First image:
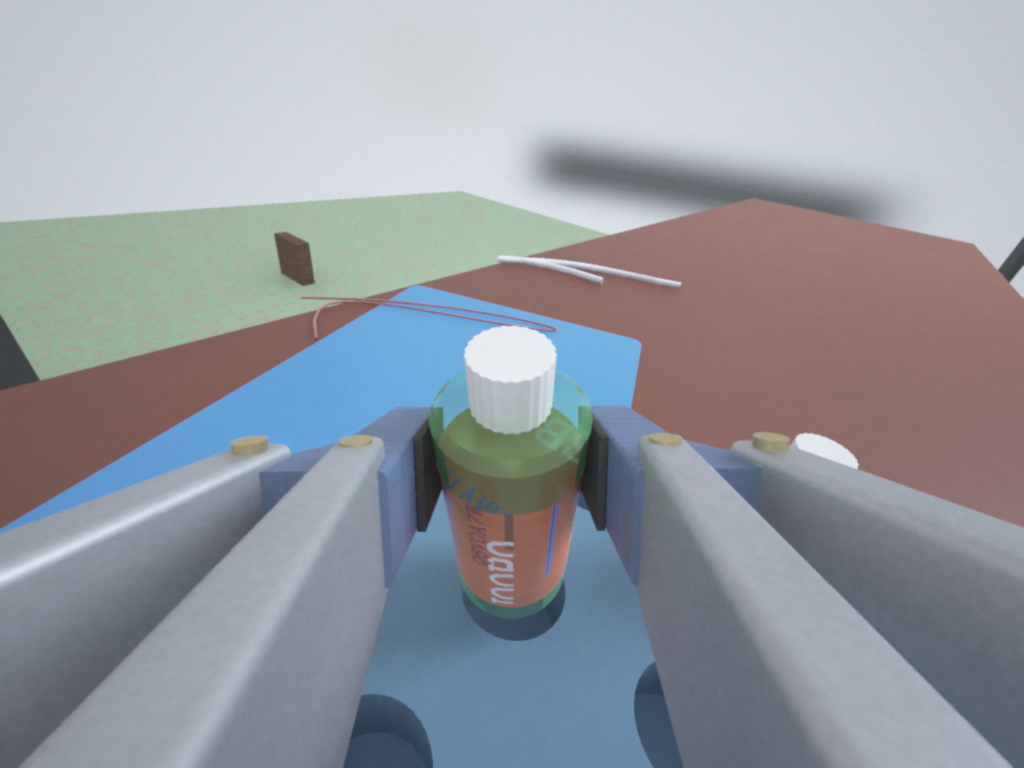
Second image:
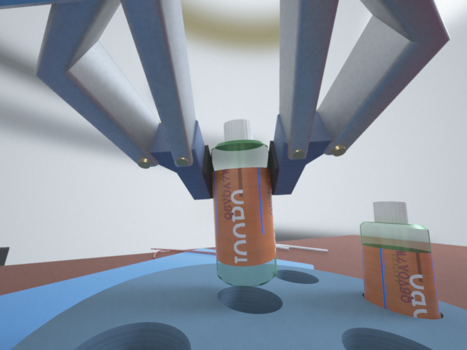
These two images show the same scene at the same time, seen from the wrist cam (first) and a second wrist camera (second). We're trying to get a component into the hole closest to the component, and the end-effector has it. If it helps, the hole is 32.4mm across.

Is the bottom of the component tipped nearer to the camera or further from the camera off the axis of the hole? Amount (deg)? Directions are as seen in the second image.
Further, 9°

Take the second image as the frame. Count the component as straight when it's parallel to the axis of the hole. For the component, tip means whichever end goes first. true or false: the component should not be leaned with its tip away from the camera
true
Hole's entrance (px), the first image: (513, 585)
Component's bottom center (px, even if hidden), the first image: (511, 564)
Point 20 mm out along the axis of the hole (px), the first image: (522, 545)
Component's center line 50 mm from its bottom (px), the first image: (511, 458)
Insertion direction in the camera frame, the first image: [-0.12, 0.83, 0.55]
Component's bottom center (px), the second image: (247, 274)
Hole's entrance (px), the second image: (249, 297)
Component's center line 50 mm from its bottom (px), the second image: (240, 177)
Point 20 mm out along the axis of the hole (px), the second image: (251, 255)
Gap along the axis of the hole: 10.7 mm
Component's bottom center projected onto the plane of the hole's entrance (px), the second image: (245, 297)
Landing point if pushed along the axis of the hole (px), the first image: (507, 585)

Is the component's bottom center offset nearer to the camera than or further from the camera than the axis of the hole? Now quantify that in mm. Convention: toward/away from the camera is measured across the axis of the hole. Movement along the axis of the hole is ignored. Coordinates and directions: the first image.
Nearer, 0.5 mm
